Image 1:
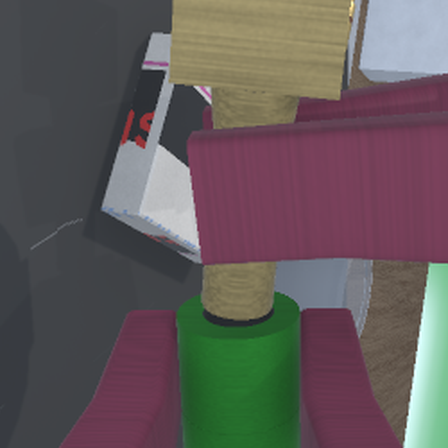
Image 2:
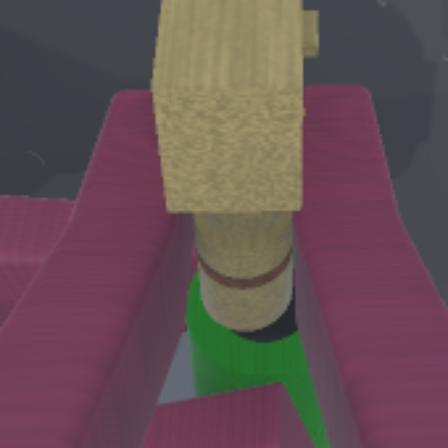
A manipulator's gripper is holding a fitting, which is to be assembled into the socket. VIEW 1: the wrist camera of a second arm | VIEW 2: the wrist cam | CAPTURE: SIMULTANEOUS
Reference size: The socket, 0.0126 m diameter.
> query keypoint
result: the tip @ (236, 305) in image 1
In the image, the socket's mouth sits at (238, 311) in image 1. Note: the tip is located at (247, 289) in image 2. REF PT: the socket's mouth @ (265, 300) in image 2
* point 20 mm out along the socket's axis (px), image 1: (235, 203)
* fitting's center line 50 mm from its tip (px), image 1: (262, 7)
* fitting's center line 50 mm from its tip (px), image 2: (235, 38)
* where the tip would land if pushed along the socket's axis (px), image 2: (247, 300)
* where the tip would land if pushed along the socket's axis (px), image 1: (237, 317)
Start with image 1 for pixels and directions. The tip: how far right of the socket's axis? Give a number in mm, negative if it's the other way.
-0.3
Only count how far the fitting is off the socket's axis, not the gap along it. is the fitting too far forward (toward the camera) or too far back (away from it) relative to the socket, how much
too far forward, 2.5 mm
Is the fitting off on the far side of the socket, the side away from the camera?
No
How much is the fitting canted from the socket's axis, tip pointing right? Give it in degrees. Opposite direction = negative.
-6
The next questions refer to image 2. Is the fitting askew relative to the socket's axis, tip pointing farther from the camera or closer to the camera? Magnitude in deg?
farther, 6°
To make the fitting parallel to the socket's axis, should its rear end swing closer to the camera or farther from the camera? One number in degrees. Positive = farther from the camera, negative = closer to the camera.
6
